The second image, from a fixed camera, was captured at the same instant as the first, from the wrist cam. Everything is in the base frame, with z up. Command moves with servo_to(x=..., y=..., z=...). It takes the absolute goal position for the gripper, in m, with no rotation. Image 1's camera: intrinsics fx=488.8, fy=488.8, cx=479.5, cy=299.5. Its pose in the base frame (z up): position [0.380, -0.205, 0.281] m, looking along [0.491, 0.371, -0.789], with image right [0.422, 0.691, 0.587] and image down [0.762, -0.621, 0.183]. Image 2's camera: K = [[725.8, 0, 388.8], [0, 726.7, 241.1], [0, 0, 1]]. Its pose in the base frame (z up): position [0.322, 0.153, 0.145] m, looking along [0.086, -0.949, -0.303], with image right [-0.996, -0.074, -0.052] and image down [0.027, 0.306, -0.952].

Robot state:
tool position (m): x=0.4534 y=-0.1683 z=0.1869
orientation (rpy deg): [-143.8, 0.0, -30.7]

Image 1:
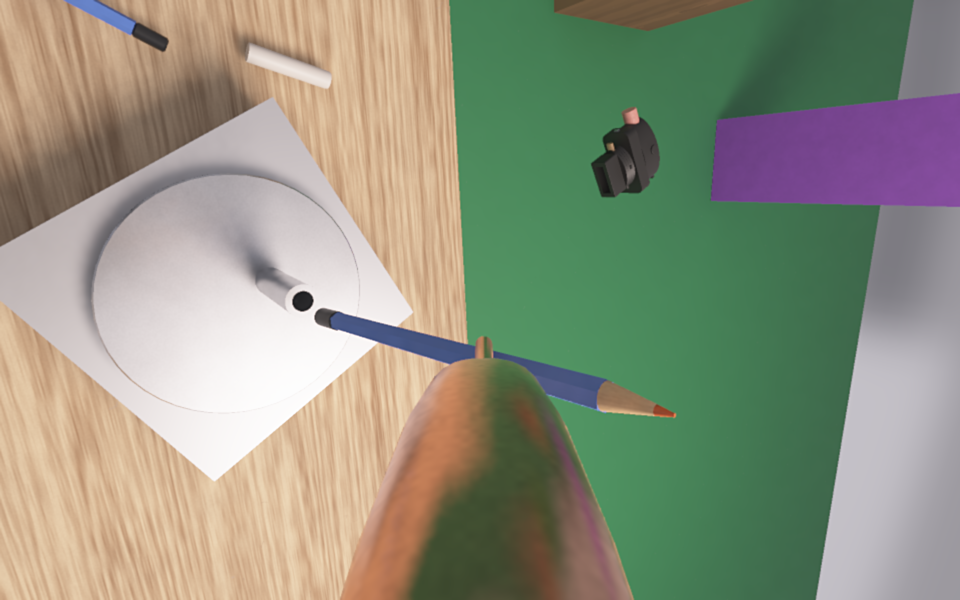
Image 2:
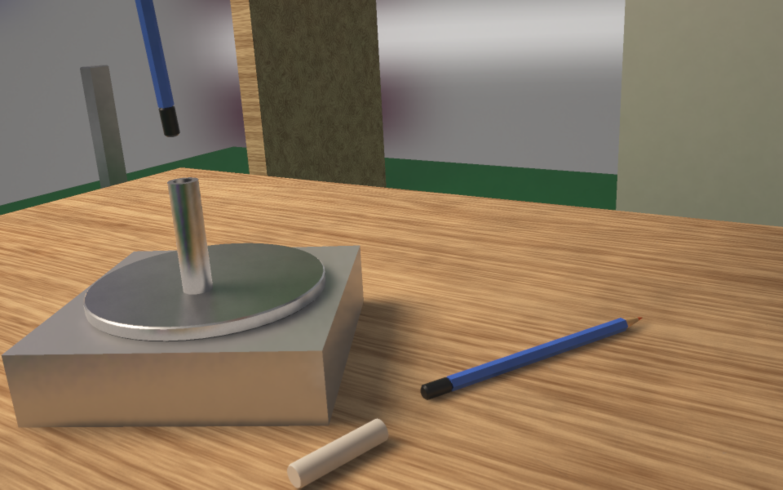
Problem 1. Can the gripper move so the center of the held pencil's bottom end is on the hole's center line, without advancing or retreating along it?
servo_to(x=0.4513, y=-0.1678, z=0.1869)
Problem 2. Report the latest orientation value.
[-143.8, 0.0, -30.7]
